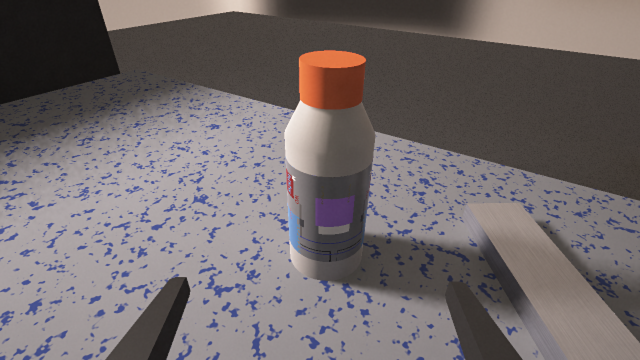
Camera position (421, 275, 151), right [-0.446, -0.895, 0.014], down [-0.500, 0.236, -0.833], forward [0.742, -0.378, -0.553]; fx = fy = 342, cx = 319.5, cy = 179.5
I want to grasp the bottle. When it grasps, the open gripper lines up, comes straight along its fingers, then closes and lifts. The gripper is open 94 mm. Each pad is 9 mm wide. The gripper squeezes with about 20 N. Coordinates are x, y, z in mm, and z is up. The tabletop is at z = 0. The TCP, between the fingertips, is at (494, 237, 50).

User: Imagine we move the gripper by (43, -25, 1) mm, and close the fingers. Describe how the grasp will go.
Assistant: A finger catches its edge, and pushes it aside.
